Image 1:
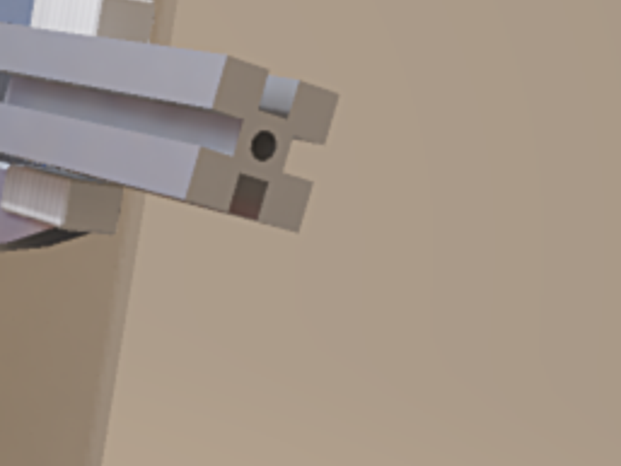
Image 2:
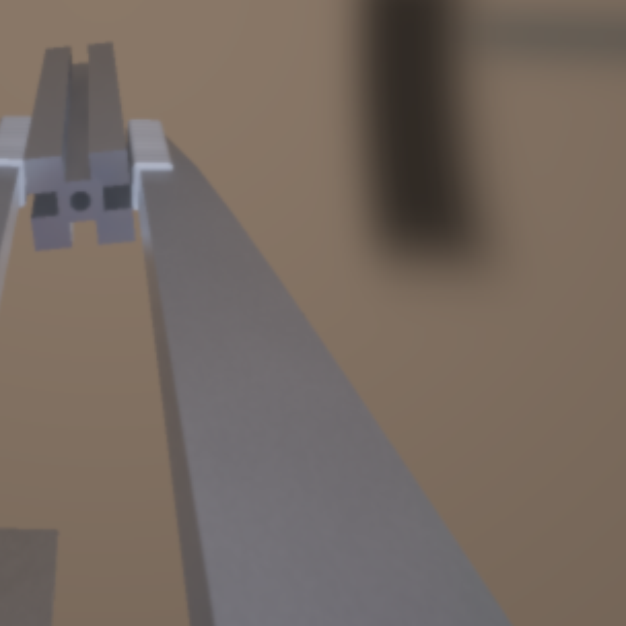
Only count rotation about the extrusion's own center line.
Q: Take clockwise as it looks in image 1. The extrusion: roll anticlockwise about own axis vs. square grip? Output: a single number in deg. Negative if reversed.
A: -7.6

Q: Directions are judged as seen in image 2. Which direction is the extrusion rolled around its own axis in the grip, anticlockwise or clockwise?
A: anticlockwise

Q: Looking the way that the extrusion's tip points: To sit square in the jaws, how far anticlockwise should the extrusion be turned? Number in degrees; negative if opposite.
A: -7.6
